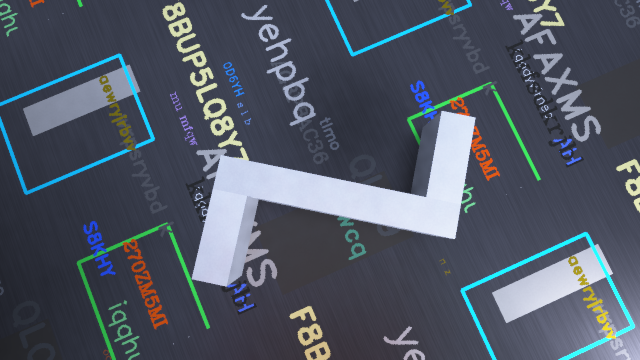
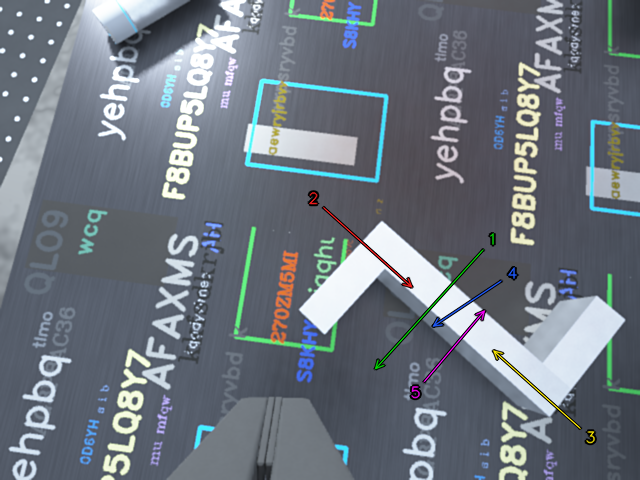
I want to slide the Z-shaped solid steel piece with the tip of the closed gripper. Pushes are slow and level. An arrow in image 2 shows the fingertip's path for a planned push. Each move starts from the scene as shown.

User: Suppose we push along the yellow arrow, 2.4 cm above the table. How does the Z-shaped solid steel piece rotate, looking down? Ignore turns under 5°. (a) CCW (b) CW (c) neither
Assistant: c

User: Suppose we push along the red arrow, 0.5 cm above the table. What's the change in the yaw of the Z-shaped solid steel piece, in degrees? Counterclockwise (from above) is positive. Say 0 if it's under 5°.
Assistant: 0
